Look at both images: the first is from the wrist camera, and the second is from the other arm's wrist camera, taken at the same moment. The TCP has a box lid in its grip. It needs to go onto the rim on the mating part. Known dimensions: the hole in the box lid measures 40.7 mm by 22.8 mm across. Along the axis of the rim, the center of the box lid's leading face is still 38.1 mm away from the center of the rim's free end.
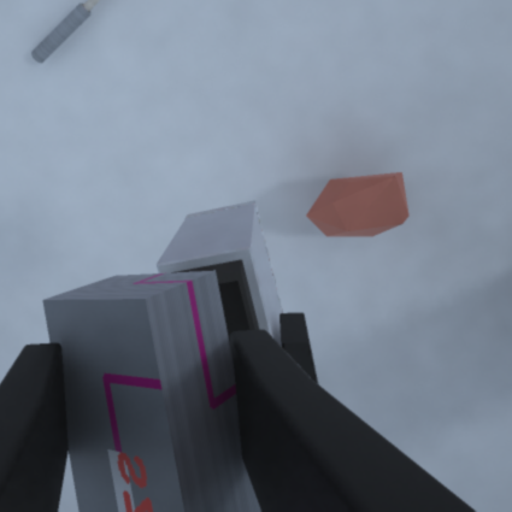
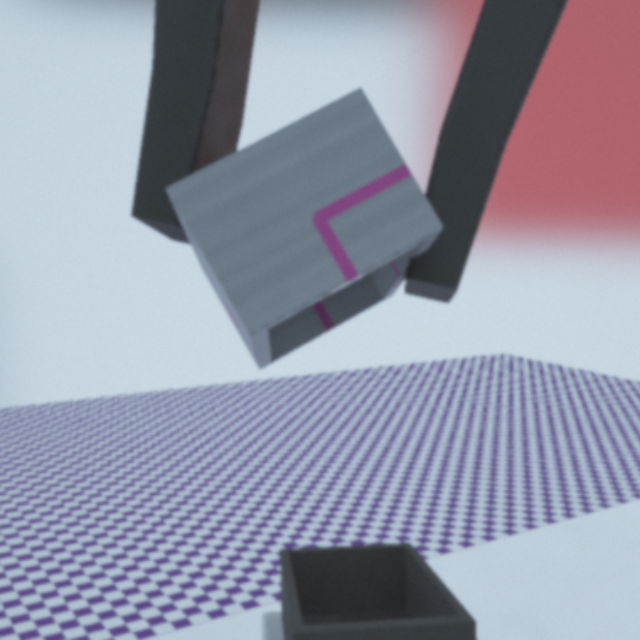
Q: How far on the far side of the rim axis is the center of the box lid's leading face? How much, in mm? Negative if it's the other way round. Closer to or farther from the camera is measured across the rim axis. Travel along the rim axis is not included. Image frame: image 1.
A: -8
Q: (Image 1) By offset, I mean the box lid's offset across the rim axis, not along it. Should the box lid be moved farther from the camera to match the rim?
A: Yes
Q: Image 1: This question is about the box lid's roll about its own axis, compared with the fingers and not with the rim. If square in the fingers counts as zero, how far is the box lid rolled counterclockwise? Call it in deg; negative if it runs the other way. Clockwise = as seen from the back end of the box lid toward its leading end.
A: 10
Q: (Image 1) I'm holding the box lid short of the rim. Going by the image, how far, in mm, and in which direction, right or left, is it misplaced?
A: 6 mm, left
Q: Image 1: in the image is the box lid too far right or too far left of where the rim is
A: too far left
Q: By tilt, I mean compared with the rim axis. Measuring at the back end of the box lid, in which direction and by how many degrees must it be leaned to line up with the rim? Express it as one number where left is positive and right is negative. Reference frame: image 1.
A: -29°
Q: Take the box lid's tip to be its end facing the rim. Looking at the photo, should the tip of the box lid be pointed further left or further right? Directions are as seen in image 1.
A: It should be pointed further left.
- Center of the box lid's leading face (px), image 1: (182, 383)
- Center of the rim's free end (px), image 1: (218, 348)
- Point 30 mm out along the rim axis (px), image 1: (207, 407)
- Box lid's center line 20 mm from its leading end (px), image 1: (115, 424)
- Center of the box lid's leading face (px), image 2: (336, 311)
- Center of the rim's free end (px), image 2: (362, 579)
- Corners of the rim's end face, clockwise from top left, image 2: (279, 548), (410, 542), (476, 621), (293, 632)
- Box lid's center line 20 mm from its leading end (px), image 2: (270, 198)
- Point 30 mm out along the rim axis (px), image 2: (358, 366)
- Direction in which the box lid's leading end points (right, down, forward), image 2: [0.50, 0.87, -0.04]
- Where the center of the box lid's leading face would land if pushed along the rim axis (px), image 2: (340, 561)
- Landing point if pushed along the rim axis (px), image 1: (202, 314)
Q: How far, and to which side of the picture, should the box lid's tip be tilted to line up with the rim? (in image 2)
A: 29° to the left
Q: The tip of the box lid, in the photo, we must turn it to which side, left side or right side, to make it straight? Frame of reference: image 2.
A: left
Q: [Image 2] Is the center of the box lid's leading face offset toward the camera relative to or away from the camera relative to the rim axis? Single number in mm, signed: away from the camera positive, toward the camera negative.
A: 10
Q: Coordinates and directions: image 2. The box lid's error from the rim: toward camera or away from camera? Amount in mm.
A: Away from camera, 10 mm.
